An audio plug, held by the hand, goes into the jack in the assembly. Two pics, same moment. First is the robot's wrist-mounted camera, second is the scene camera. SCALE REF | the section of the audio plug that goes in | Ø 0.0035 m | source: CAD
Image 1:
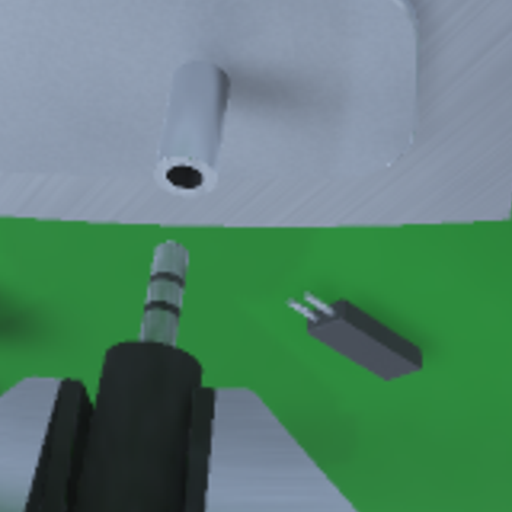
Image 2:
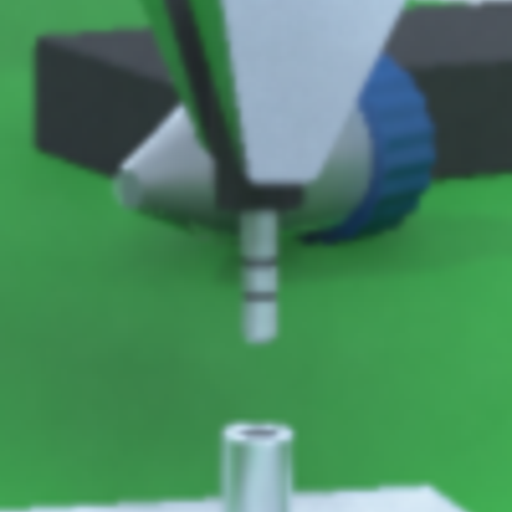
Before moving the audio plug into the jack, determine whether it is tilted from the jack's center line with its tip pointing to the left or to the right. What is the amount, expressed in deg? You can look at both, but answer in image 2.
2° right
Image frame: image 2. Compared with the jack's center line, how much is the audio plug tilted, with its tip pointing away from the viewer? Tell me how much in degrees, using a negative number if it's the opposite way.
0
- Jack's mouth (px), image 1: (185,176)
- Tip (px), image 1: (172,249)
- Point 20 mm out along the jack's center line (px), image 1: (159,333)
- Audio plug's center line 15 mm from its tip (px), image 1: (152,373)
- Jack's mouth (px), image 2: (258,433)
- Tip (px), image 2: (260,339)
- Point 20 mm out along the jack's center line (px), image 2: (263,241)
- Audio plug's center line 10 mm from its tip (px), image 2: (259,242)
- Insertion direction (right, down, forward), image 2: [-0.02, 0.96, 0.28]
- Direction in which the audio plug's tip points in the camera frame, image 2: [0.02, 0.96, 0.28]
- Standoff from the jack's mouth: 9.9 mm
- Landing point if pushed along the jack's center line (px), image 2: (257,433)
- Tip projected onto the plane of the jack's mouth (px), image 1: (185,176)
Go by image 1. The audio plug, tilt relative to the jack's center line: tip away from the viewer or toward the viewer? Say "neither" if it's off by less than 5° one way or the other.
neither
